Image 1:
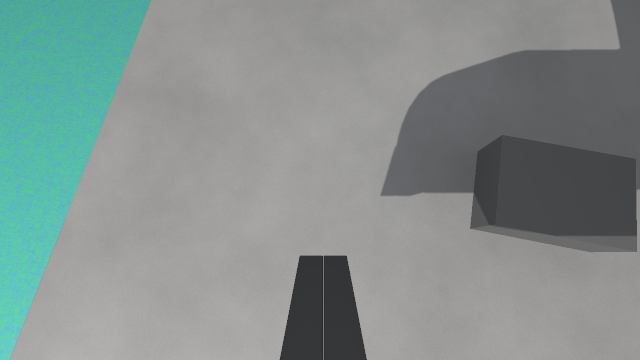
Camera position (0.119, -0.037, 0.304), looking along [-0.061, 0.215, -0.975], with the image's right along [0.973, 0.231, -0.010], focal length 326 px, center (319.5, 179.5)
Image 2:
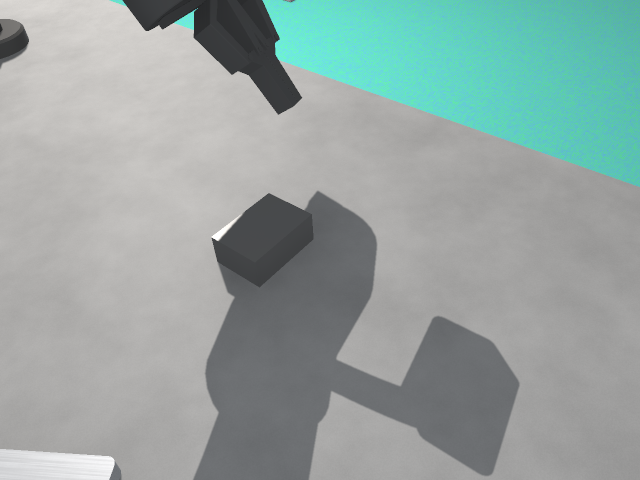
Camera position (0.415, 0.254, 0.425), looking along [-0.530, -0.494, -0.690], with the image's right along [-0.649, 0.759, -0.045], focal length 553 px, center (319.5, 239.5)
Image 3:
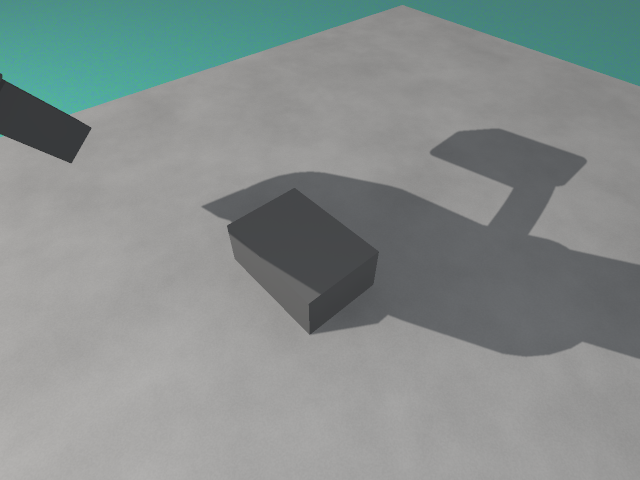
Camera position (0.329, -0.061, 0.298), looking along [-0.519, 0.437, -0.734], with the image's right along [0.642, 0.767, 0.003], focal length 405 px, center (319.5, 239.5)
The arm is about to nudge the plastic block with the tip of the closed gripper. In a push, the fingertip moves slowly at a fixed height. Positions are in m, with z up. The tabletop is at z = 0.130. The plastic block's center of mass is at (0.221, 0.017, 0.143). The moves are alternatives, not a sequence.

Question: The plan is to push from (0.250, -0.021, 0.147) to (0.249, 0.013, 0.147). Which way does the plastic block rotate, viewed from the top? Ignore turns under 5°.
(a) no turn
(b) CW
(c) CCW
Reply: c

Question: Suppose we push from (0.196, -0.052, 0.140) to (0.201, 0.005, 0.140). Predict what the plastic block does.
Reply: It slides, and turns clockwise by about 20° (seen from above).
